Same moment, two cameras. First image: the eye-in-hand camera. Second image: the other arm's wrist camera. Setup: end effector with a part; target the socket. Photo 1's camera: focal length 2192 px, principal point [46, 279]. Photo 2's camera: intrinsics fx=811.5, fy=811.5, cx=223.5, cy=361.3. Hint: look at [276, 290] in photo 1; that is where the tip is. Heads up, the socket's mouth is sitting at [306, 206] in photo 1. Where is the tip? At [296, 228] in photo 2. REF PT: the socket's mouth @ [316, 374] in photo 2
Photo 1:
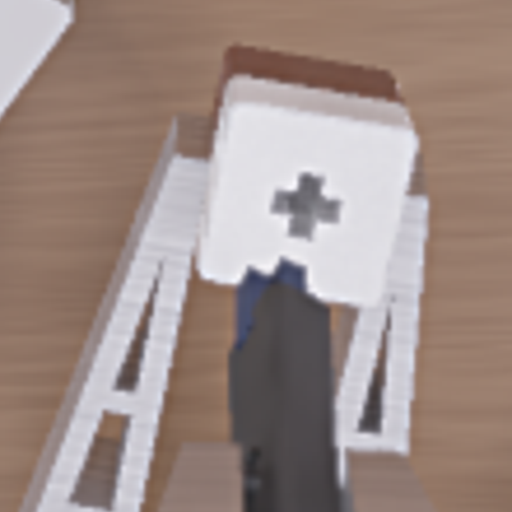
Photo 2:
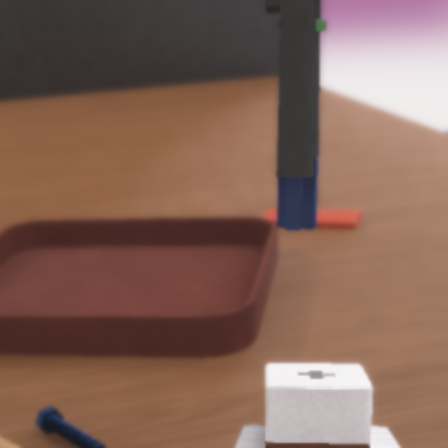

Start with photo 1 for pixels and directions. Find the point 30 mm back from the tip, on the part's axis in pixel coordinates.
[284, 465]
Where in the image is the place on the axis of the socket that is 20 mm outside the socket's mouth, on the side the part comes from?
[318, 276]
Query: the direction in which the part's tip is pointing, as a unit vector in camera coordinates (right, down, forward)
[0.07, -0.41, 0.91]
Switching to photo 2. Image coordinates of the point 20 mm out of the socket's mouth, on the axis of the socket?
[319, 262]
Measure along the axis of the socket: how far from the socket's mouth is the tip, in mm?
26 mm
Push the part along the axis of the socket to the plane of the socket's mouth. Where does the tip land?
[293, 374]
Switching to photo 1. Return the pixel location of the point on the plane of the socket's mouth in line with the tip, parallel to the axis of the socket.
[265, 198]
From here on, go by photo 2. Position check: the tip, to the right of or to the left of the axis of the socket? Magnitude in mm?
left, 4 mm
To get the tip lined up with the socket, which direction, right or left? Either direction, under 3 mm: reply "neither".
right
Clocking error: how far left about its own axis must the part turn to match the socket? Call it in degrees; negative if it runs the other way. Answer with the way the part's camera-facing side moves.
-15
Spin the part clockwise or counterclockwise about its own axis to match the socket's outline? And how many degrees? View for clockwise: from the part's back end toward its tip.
counterclockwise, 15 degrees
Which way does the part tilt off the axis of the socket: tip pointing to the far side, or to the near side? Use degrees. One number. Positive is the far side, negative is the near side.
5
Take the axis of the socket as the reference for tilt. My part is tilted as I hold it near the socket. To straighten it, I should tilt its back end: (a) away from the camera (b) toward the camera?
a
